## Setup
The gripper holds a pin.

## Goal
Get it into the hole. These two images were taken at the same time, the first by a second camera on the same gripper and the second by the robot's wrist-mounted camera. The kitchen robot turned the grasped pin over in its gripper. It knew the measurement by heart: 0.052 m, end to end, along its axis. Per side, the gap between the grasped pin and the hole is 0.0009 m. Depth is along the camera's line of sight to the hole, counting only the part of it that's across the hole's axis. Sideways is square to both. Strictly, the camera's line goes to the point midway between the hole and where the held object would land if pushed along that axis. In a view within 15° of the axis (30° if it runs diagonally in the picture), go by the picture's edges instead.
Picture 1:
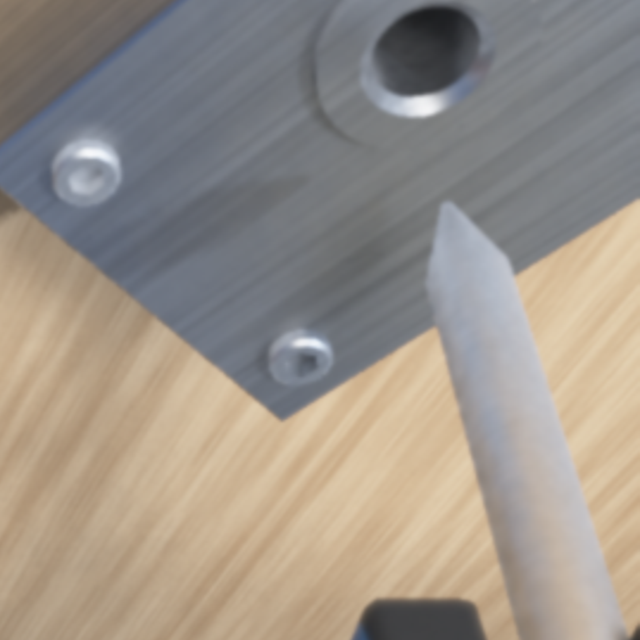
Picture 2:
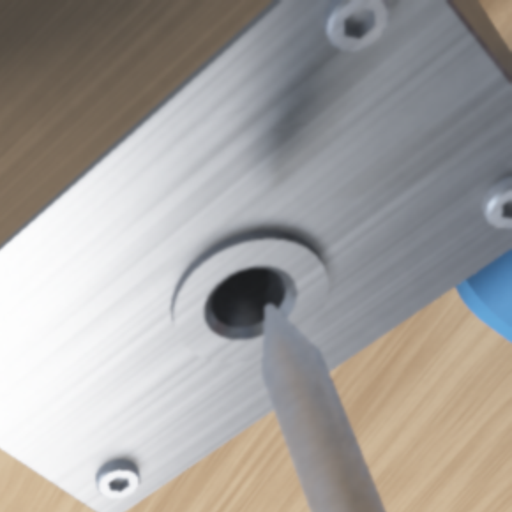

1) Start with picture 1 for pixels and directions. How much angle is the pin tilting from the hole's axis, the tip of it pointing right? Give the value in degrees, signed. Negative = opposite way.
1.2
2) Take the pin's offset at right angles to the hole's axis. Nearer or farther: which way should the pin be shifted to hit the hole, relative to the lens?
Nearer
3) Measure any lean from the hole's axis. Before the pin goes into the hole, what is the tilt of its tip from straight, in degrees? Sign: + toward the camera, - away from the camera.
-2.3°
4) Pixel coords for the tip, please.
(447, 206)
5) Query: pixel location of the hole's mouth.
(427, 59)
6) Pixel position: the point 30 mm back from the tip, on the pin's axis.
(543, 538)
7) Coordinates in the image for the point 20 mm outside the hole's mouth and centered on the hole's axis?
(496, 253)
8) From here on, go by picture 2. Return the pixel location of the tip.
(269, 307)
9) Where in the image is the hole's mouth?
(250, 303)
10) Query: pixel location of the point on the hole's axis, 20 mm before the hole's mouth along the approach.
(300, 457)
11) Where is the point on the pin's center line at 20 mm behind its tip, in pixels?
(335, 480)
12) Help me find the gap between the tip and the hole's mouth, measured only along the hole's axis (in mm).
7.8 mm
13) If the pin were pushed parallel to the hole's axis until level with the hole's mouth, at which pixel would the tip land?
(250, 251)
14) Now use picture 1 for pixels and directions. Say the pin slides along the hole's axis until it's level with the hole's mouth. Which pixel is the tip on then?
(423, 135)
